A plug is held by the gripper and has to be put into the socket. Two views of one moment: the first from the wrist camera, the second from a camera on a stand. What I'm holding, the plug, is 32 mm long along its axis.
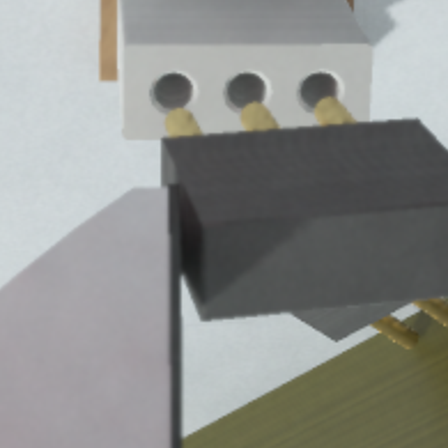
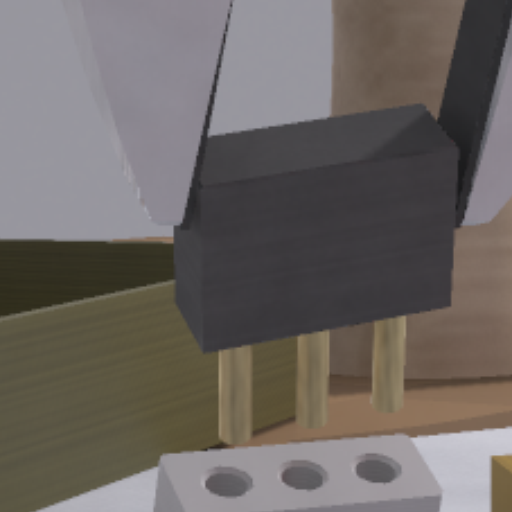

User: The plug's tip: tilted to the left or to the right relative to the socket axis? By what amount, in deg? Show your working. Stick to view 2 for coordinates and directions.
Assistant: Tip at (312, 419)
30 mm back along its center line: (315, 160)
If it were straight, that would be at (354, 154)
The difference has a component of 37.3 px to the left
At about 10.73 px/mm, that's 37.3 / 10.73 = 3.5 mm
Its back end leans asin(3.5 / 30) = 7° that way, so its tip points to the right
Final answer: Right, 7°
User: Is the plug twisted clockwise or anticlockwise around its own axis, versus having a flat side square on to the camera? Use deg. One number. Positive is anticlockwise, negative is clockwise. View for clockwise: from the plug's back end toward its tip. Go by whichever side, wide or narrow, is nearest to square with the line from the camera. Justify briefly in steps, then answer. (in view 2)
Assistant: Across its tip, its midline runs from (221, 438) to (400, 401)
Square to the camera, that would run from (216, 418) to (406, 420)
So it's rolled about 20° anticlockwise
Final answer: +20
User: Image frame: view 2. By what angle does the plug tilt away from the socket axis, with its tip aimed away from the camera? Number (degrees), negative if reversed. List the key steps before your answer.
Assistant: If it were straight, the plug would be seen about 57° from end-on
It's seen about 54° from end-on
Its back end leans 57 - 54 = 3° nearer to the camera, so its tip points further from the camera
Final answer: +3
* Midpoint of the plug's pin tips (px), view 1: (254, 116)
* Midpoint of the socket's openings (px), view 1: (247, 92)
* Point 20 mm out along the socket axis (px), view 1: (270, 171)
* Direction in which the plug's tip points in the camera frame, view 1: [-0.19, -0.26, 0.95]
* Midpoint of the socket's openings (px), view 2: (302, 474)
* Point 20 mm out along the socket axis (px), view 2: (329, 306)
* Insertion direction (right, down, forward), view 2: [-0.18, 0.86, 0.48]
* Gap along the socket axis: 6.8 mm
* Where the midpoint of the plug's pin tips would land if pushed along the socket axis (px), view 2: (303, 475)
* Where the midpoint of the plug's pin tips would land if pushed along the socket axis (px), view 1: (247, 91)
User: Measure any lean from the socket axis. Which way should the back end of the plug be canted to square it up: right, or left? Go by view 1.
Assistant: It should be canted left.
